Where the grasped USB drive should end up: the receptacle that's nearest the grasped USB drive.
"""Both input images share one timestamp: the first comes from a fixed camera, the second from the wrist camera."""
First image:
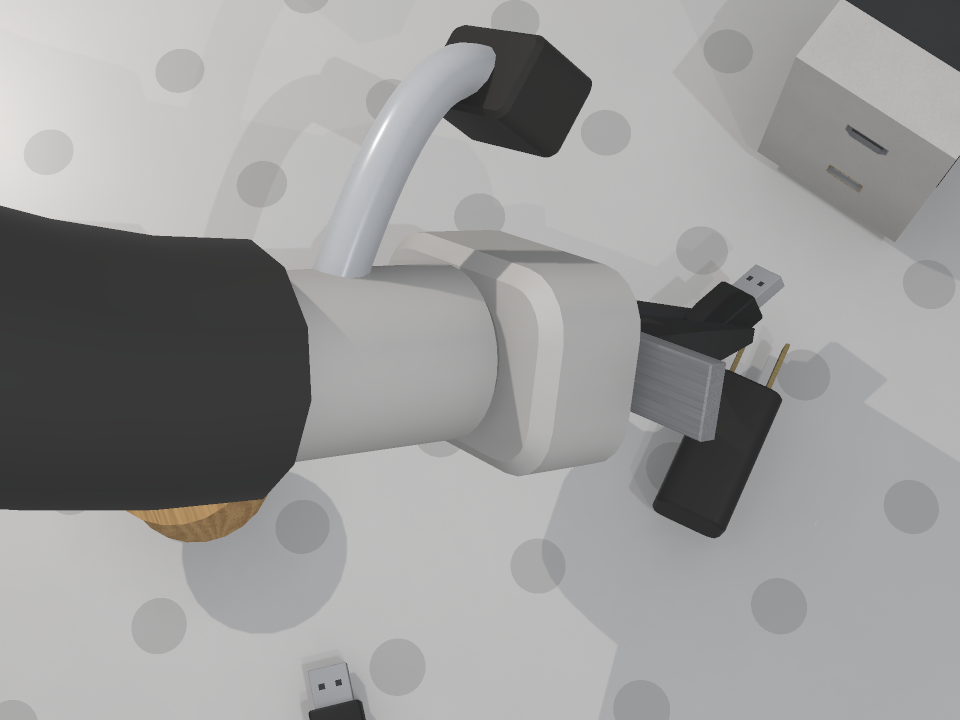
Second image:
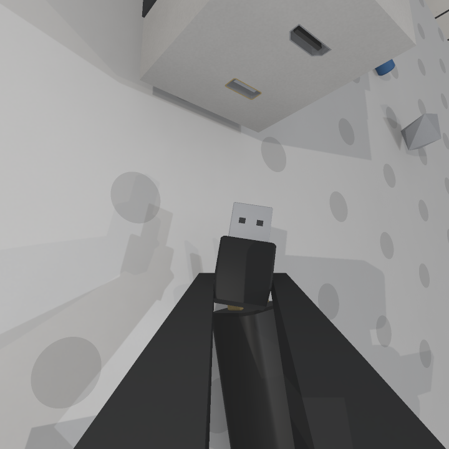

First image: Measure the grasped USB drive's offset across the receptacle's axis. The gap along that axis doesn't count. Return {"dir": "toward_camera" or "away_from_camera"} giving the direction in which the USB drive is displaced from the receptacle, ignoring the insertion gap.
{"dir": "toward_camera"}
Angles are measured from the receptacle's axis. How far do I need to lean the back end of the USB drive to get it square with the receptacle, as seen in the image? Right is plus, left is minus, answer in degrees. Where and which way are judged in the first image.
11°
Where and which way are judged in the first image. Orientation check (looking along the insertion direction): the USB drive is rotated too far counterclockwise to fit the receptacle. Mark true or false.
True
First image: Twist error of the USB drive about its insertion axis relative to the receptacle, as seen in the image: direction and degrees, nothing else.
counterclockwise 39°
